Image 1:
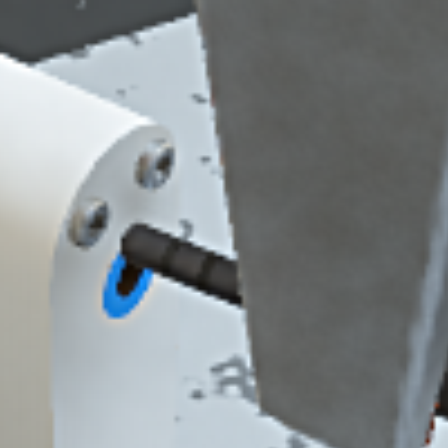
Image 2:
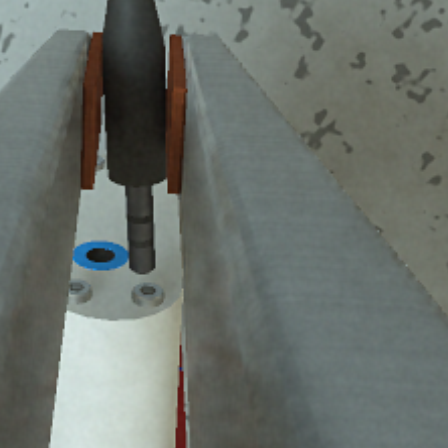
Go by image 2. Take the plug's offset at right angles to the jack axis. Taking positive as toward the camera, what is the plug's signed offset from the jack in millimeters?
+10.0 mm
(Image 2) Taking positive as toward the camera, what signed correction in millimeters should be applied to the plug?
-10.0 mm
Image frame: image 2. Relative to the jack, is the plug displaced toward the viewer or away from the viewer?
Toward the viewer
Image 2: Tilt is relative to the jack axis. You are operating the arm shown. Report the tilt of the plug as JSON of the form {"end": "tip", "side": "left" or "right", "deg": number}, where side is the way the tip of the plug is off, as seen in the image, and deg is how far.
{"end": "tip", "side": "right", "deg": 4}
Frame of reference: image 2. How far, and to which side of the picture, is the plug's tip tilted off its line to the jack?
4° to the right
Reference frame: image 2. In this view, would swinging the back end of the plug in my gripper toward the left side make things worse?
Yes
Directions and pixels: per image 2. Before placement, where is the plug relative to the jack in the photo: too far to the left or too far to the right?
It's too far to the right.
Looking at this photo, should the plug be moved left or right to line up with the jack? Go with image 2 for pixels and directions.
It should be moved left.
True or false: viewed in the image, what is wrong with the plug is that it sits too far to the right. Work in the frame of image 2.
True
